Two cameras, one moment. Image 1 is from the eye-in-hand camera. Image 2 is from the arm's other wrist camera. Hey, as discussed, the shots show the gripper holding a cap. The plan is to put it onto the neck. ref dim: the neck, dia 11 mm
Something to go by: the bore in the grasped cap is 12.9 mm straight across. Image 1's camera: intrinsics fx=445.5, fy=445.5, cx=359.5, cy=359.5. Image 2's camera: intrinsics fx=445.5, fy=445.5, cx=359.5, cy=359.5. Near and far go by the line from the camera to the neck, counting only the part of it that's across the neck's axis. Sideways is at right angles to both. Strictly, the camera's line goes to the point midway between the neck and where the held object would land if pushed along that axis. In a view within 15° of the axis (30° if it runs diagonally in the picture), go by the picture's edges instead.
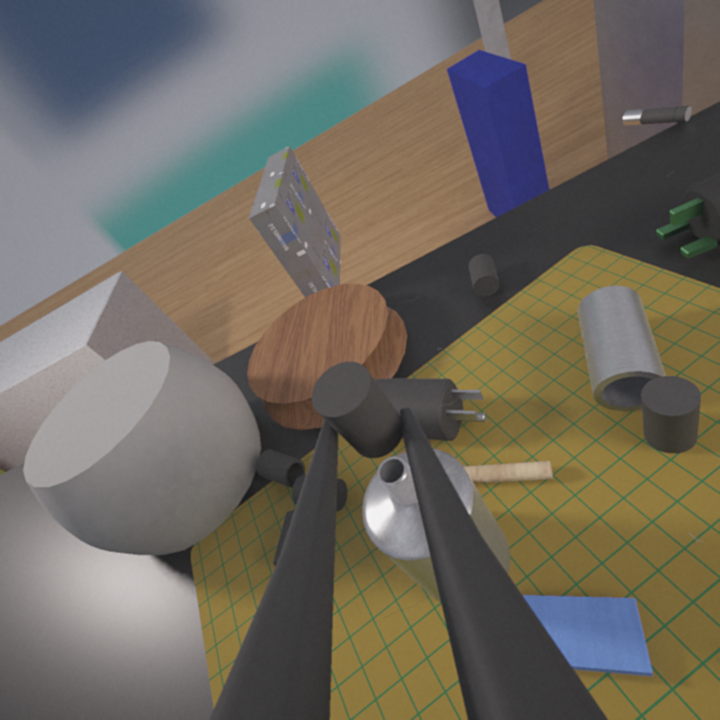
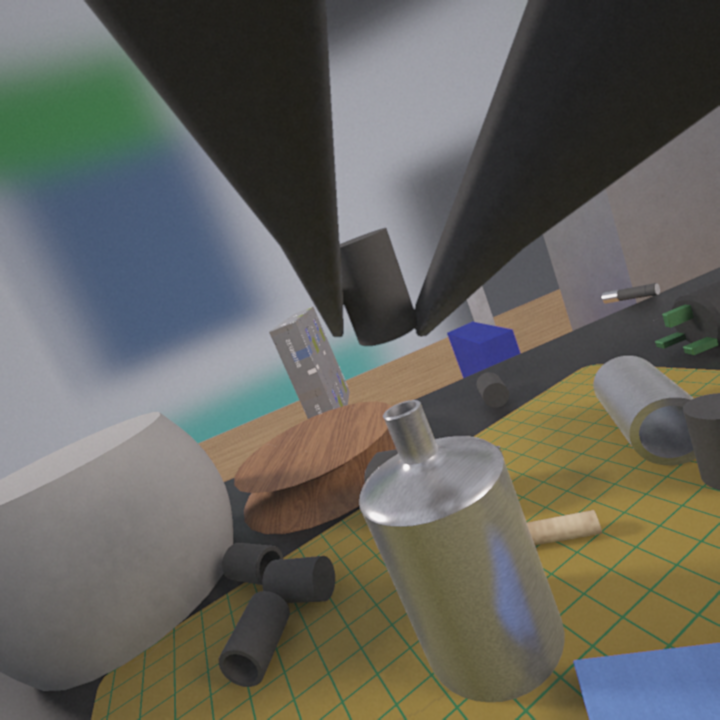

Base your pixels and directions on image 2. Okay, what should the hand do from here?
Swing the cap's rear end 6° farther from the camera, pivoting on its bottom. Shift the cap 4.4 mm left. Then slide it straight on.
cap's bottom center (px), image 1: x=377, y=432
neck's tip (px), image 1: x=391, y=470
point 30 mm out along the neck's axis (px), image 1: x=351, y=421
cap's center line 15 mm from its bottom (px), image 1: x=357, y=408
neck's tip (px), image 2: x=401, y=409
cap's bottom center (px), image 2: x=388, y=333
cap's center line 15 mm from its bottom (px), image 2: x=369, y=280
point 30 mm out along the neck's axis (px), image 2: x=360, y=307
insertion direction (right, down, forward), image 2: [0.37, 0.91, 0.19]
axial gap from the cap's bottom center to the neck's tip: 21.0 mm
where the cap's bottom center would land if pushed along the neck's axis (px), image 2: x=416, y=403
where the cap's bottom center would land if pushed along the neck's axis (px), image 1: x=404, y=466
